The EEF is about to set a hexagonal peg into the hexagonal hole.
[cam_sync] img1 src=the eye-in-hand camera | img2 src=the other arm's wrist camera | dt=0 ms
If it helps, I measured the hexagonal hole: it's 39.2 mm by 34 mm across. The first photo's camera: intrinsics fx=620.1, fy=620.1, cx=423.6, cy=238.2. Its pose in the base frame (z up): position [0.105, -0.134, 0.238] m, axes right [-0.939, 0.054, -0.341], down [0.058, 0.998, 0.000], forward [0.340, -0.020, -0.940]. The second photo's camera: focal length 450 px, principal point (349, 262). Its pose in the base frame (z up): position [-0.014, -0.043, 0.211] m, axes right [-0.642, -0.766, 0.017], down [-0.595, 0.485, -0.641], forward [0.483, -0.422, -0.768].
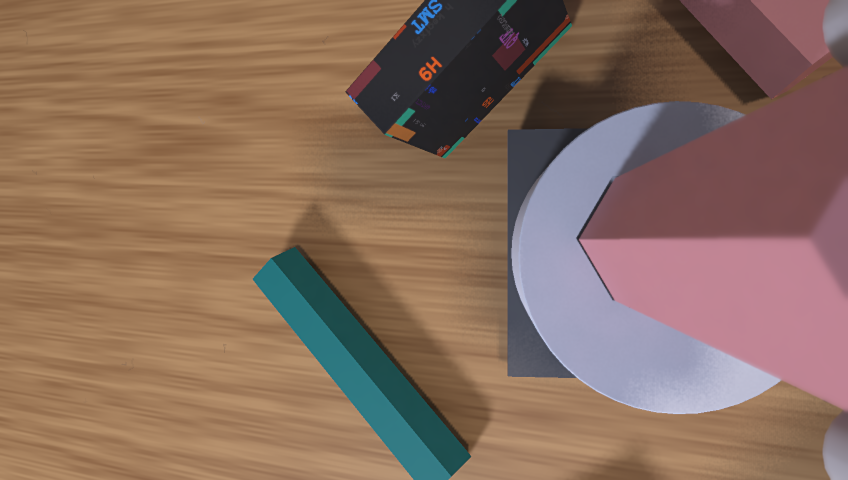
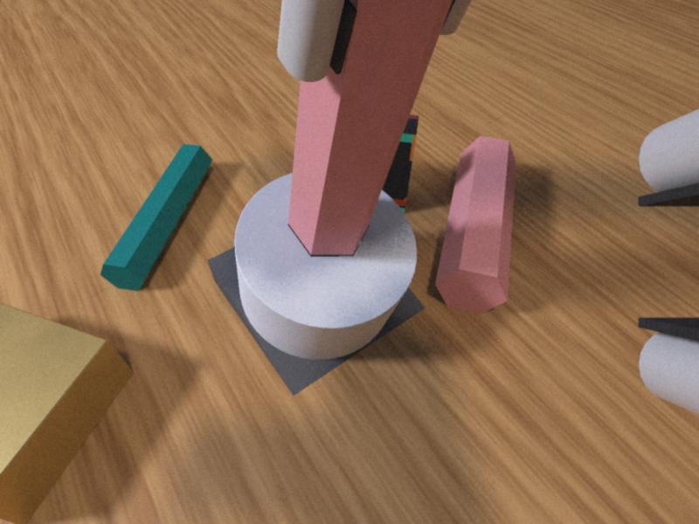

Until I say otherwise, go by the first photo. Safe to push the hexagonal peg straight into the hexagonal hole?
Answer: Yes. It's lined up and straight, so guide it straight in.
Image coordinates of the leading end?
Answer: (651, 239)
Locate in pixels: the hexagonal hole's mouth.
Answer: (649, 238)
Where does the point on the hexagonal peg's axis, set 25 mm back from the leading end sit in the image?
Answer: (680, 239)
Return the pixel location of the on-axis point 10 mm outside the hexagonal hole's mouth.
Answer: (659, 238)
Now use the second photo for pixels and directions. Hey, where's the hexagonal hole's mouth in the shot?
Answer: (329, 225)
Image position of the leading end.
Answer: (329, 223)
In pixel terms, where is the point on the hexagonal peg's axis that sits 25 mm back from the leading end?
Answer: (336, 191)
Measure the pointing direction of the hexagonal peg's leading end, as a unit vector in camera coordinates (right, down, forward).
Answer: [-0.16, 0.47, 0.87]
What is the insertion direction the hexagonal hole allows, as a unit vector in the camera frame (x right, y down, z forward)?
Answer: [-0.16, 0.47, 0.87]
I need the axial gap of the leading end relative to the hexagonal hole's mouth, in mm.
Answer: 1.6
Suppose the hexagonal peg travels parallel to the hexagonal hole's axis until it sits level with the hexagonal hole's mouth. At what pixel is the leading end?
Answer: (328, 225)
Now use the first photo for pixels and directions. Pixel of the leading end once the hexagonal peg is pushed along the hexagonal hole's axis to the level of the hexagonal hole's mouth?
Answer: (650, 239)
